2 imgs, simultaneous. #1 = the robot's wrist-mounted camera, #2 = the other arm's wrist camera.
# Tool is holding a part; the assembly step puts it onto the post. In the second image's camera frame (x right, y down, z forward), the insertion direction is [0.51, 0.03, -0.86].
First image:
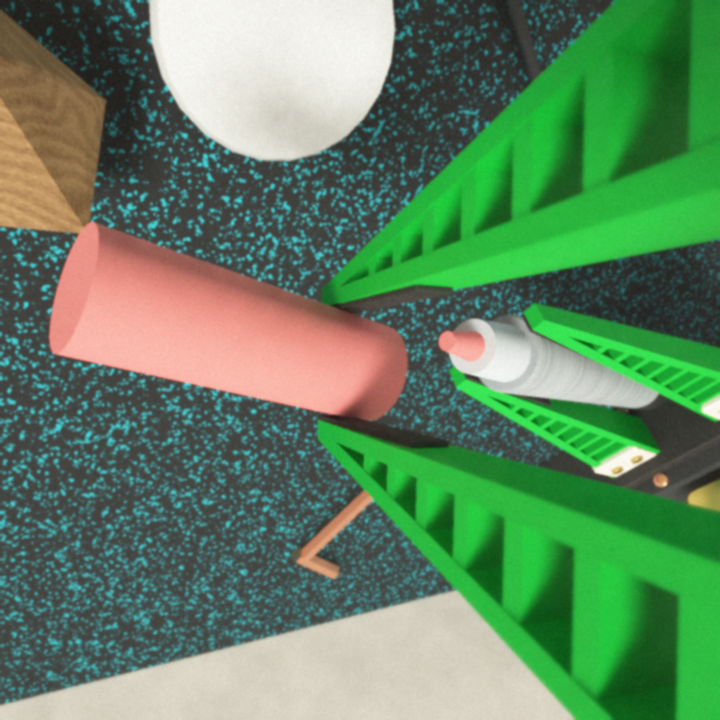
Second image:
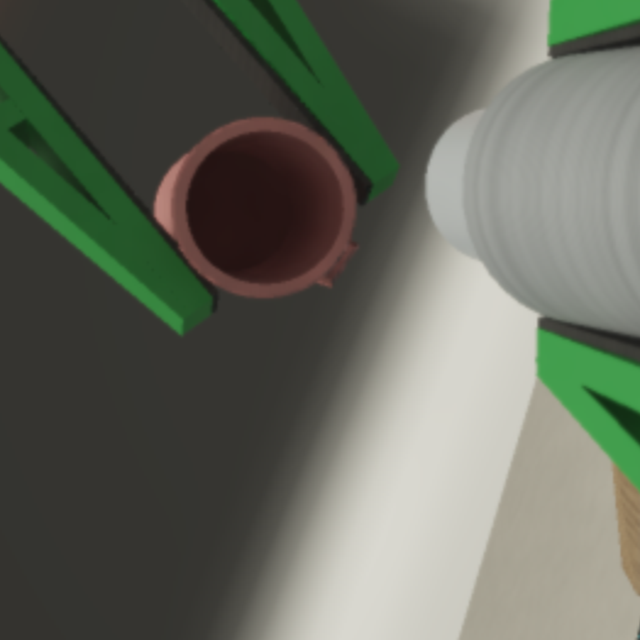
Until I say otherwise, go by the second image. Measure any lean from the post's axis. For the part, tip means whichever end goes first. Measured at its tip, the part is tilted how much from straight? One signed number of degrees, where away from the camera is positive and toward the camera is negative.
-10°
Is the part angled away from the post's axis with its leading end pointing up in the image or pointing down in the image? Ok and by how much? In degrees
2° up
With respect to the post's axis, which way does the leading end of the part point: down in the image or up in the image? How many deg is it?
2° up
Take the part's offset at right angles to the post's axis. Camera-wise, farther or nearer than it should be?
Nearer
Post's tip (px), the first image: (446, 341)
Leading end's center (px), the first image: (374, 373)
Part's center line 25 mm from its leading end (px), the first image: (254, 339)
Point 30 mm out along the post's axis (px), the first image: (348, 320)
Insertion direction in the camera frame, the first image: [0.68, 0.10, 0.72]
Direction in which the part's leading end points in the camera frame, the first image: [0.76, 0.22, 0.61]
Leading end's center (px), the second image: (266, 207)
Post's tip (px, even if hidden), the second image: (452, 183)
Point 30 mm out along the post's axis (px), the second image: (339, 179)
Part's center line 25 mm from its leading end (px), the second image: (244, 210)
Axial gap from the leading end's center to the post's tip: 25.0 mm
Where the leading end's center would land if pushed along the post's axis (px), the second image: (351, 216)
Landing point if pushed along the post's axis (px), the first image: (454, 383)
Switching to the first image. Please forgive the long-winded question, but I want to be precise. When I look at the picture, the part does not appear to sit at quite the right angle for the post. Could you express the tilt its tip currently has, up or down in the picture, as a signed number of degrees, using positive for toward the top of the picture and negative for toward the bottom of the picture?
-6°
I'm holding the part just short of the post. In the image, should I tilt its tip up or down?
Up
